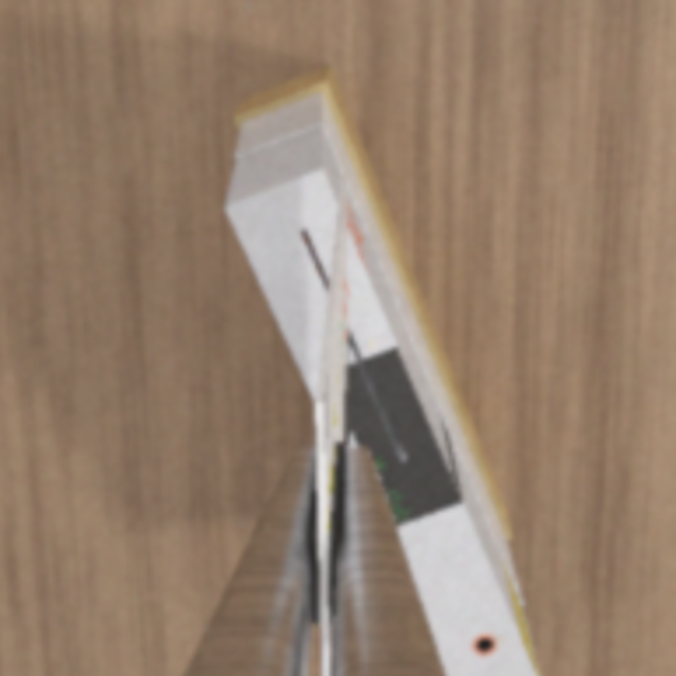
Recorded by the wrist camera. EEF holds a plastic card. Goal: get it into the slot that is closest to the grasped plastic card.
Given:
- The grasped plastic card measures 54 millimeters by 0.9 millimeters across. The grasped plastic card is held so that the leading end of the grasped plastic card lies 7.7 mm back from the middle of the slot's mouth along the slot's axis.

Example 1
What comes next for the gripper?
Tilt the plastic card's tail end 3° to the right, pivoting on its leading end. Roll it 21° anticlockwise, as seen from its tail end. Shift the plastic card 1.4 mm to the right and 11.1 mm further from the camera. Then guide it straight in.
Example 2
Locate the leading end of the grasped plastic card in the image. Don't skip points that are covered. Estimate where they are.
[345, 314]
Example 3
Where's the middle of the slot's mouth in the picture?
[355, 350]
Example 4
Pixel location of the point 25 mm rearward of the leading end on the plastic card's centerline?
[341, 373]
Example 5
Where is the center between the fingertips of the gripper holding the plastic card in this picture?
[332, 480]
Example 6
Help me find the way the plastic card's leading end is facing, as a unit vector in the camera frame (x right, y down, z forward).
[-0.03, -0.38, 0.92]
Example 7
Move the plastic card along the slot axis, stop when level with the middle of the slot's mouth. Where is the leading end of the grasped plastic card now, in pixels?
[344, 298]
